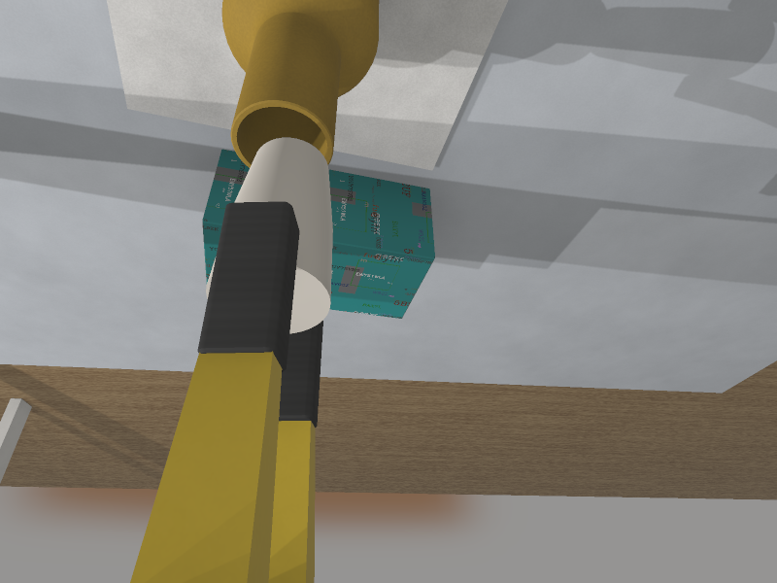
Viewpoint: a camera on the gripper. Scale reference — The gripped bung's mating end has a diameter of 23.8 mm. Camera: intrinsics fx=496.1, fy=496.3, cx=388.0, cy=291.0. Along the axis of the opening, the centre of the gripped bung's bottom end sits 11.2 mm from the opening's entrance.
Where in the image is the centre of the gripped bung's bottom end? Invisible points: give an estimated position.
(291, 169)

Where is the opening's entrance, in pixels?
(282, 145)

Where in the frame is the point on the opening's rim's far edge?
(278, 177)

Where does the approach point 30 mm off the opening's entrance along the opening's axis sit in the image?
(268, 227)

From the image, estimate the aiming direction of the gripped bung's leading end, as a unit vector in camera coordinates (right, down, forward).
[-0.01, -0.78, 0.62]

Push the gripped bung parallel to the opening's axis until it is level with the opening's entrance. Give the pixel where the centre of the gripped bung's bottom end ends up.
(296, 141)

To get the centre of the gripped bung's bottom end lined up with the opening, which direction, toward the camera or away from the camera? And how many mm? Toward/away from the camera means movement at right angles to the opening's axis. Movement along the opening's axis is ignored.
away, 3 mm

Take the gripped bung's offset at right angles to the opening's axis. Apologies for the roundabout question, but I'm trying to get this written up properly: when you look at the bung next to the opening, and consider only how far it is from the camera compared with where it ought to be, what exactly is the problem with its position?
It's too close to the camera

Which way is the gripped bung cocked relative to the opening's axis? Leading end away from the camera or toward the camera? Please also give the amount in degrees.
away, 4°

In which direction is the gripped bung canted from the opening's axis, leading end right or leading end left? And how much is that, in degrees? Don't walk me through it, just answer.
right, 1°

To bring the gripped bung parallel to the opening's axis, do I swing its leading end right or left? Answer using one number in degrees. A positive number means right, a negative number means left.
-1

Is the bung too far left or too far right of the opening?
right

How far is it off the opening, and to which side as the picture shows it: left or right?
3 mm to the right

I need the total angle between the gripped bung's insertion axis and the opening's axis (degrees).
4°
